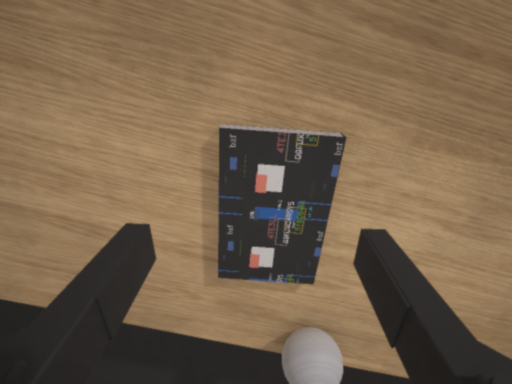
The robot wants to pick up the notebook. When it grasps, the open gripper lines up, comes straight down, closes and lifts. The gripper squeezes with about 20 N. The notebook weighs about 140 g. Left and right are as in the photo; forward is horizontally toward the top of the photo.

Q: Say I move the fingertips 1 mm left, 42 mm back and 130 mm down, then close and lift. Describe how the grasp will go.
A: A finger hits the notebook on the way in.
